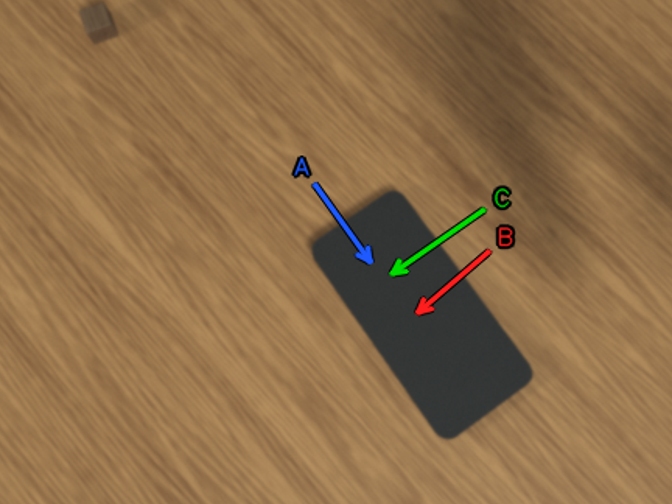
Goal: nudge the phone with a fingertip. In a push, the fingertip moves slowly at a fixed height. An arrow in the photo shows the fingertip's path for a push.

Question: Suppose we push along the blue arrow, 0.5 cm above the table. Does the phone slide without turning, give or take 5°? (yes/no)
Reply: yes
